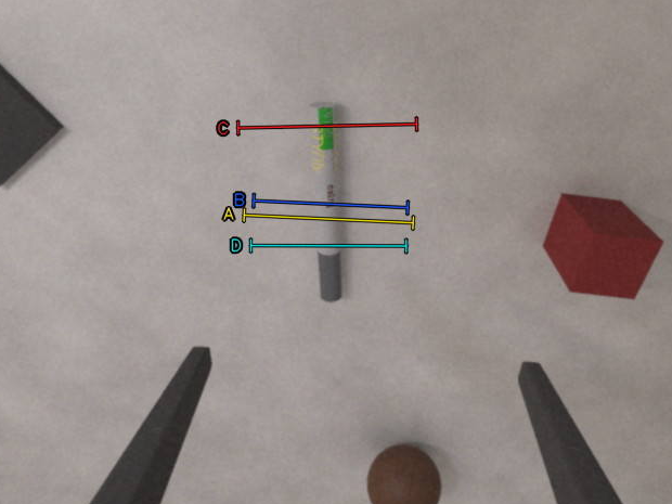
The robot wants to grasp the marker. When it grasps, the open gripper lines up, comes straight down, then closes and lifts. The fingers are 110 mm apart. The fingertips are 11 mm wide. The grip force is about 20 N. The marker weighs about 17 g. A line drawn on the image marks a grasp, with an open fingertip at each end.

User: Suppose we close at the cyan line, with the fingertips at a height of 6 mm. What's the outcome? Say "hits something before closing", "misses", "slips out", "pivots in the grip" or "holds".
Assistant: holds
